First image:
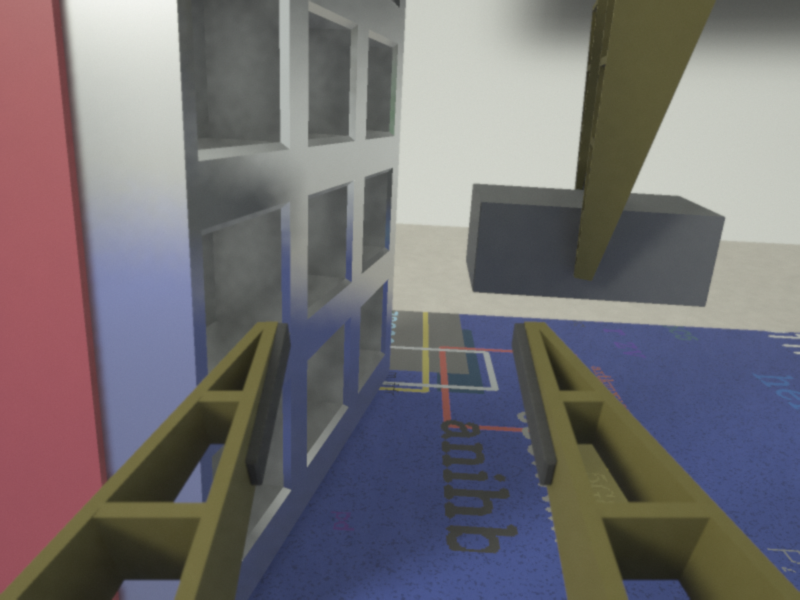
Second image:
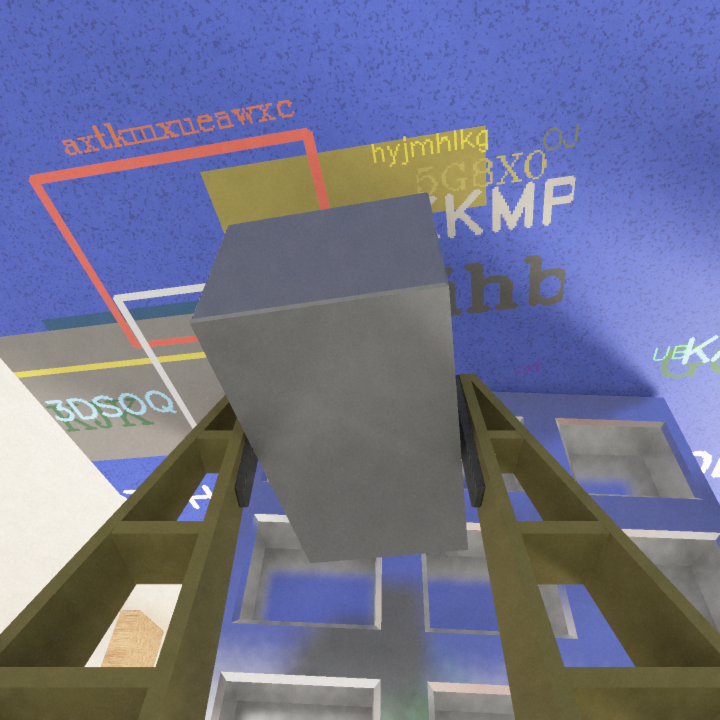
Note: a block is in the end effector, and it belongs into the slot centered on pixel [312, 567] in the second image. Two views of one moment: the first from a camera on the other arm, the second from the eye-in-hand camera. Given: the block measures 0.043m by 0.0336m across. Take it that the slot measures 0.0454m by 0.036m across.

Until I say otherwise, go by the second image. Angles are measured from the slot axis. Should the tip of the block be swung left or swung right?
It should be swung left.
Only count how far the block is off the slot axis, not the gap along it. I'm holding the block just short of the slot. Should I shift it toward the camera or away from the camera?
I should shift it away from the camera.
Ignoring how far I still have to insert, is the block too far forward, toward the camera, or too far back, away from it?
It's too far forward.
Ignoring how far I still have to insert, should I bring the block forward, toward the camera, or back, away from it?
I should bring it back.
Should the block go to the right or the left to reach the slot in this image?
The left
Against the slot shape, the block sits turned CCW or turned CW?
CCW
